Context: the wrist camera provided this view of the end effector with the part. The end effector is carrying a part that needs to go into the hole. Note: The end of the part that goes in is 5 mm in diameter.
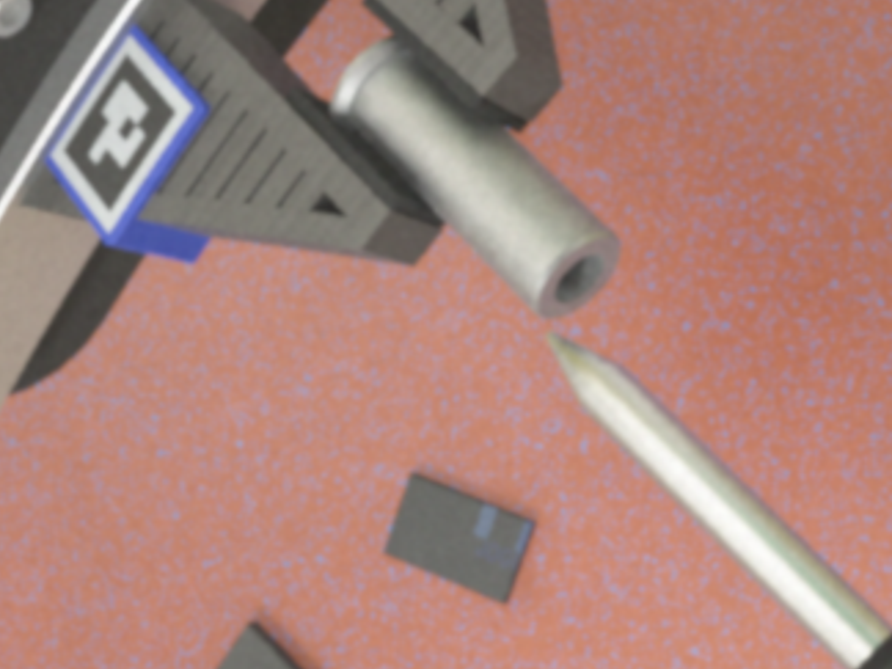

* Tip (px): [548, 334]
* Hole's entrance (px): [579, 278]
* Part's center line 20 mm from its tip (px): [703, 486]
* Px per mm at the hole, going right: 11.9
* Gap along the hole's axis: 1.6 mm
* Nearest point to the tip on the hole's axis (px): [591, 290]
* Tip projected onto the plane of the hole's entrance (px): [537, 322]
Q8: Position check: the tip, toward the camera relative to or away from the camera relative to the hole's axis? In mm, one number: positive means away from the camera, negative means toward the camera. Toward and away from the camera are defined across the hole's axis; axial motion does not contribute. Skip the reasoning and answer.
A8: 0.5
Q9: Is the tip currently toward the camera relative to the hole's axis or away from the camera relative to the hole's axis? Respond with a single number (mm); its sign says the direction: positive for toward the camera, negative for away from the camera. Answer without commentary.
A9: -0.5
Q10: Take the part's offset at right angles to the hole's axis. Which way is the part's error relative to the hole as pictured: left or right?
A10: Left
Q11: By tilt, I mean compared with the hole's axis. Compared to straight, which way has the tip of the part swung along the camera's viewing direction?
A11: Away from the camera
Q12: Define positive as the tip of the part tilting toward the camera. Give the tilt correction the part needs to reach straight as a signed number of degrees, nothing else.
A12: 1.7
